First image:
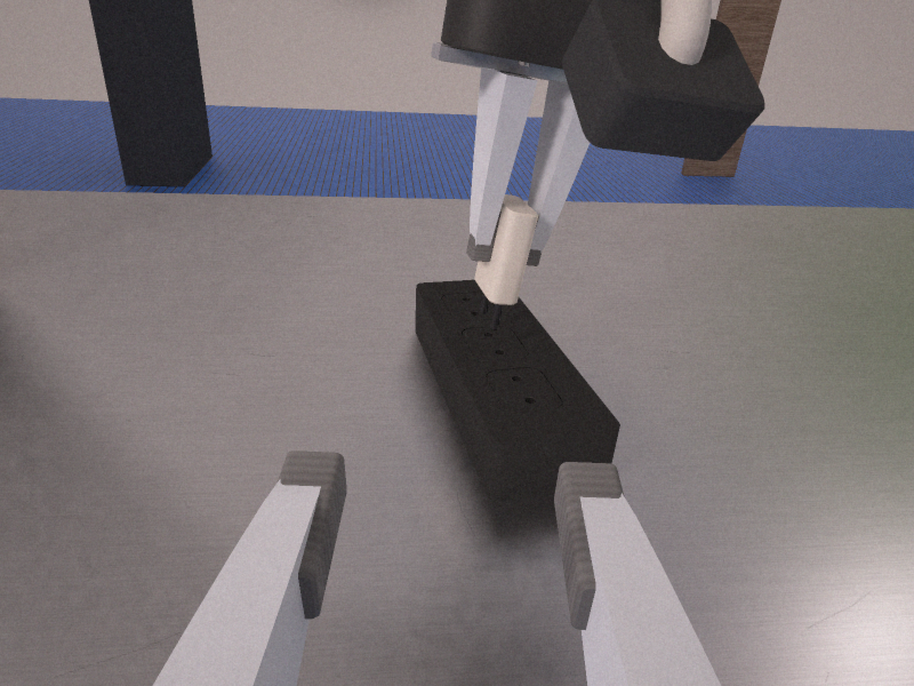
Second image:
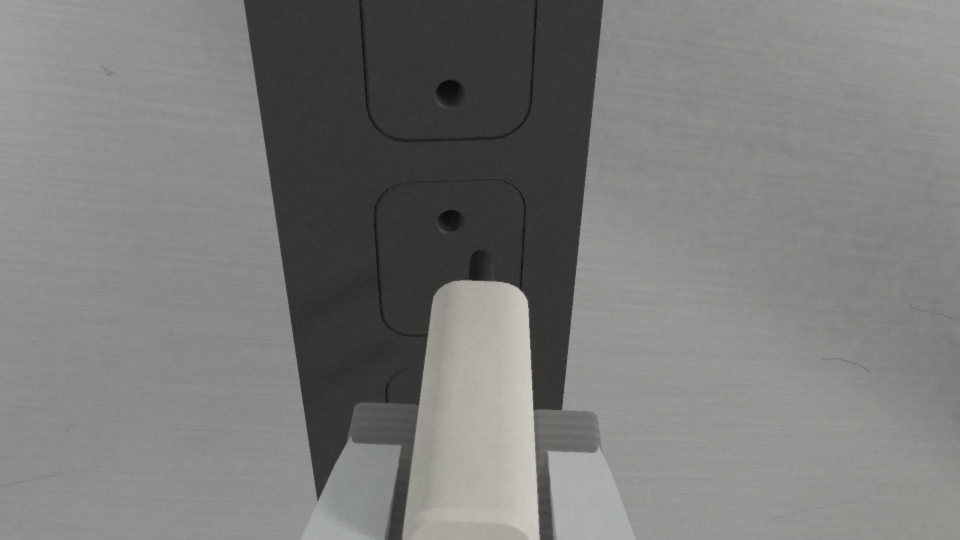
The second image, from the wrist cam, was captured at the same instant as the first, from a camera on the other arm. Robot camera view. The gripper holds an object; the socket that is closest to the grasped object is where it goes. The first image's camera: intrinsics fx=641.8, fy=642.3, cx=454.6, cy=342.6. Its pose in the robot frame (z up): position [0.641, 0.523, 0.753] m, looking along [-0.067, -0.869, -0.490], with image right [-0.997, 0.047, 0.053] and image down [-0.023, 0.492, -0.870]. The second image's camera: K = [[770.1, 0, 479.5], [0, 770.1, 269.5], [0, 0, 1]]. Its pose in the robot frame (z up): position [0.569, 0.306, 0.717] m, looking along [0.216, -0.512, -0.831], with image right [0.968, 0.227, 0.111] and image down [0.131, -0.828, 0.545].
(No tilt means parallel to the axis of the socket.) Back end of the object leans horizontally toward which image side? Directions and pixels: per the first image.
Right

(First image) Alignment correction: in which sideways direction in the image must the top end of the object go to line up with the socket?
Left

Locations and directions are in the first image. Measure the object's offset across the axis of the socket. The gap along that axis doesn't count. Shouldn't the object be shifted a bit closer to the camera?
No

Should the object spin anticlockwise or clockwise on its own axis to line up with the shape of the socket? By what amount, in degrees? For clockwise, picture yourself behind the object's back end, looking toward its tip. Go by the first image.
Anticlockwise, 1°

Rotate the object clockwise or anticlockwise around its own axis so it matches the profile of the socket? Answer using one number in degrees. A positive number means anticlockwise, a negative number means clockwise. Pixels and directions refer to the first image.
1

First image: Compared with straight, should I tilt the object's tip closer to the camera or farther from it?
Farther from the camera.

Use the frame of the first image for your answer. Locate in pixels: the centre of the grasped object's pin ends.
(488, 320)

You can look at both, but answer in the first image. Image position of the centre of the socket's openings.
(494, 342)

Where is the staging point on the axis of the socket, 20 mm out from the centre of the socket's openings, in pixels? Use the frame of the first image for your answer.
(497, 309)

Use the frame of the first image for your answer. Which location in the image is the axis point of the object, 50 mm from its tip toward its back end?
(509, 228)

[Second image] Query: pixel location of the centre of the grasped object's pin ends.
(480, 301)

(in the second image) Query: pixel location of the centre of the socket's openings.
(450, 262)

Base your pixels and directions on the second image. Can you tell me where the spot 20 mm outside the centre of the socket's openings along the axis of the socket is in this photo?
(459, 322)

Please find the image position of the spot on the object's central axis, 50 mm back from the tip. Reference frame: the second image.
(471, 519)

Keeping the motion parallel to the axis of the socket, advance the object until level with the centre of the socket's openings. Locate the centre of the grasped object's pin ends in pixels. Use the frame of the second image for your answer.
(472, 261)

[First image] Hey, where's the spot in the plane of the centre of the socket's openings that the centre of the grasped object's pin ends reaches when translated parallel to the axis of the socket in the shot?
(486, 343)
